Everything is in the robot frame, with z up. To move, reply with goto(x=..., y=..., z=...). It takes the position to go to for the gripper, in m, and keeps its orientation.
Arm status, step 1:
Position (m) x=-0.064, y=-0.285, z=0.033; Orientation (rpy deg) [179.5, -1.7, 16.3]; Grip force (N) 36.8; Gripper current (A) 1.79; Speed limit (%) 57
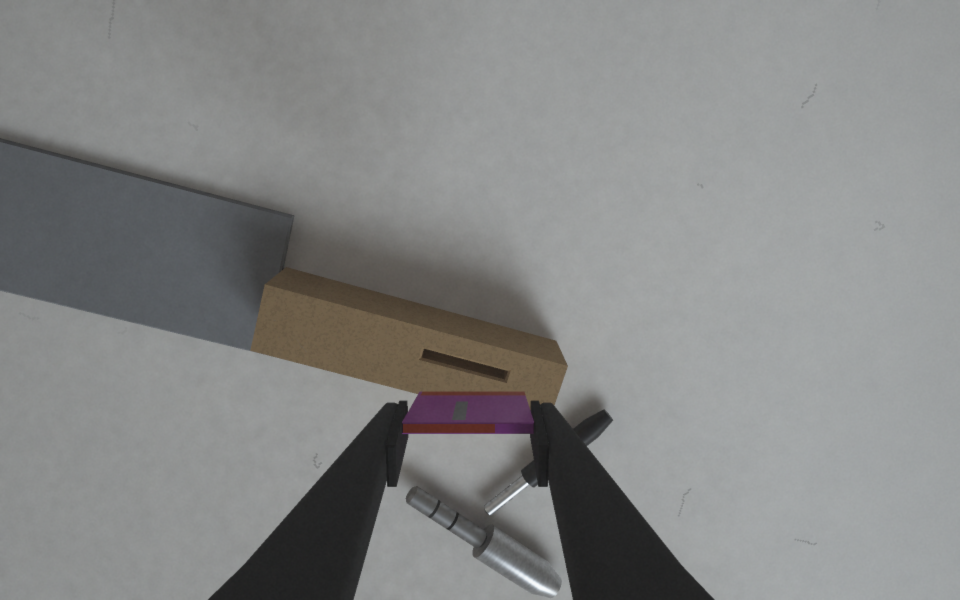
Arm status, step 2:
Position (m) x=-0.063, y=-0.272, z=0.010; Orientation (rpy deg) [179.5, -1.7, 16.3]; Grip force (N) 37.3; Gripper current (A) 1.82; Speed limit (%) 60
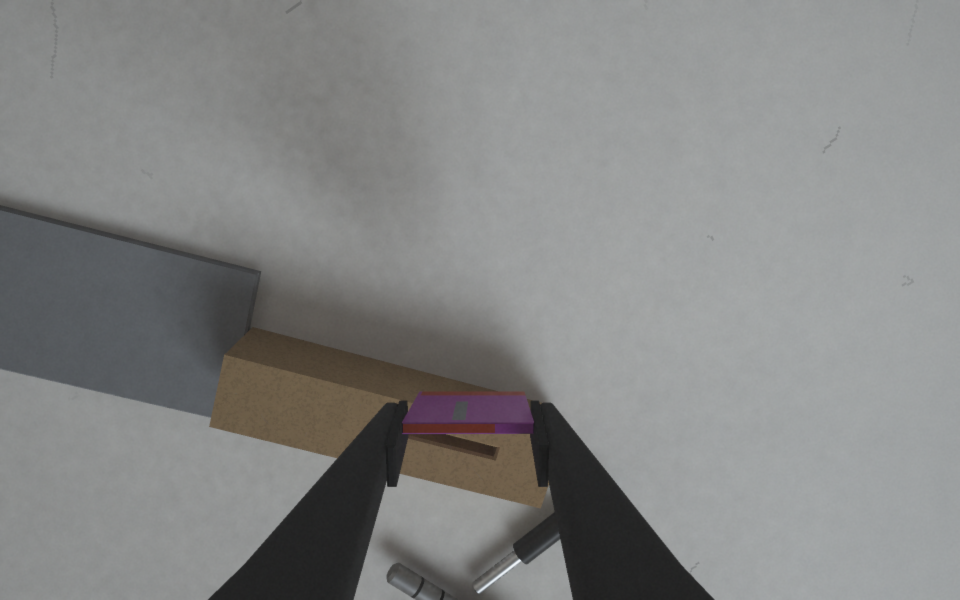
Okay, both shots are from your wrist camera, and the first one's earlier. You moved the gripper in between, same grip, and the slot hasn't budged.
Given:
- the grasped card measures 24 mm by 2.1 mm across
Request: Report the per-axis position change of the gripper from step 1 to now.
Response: x=0.001, y=0.013, z=-0.023
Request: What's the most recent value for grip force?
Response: 37.3 N
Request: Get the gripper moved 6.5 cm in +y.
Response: goto(x=-0.063, y=-0.207, z=0.010)
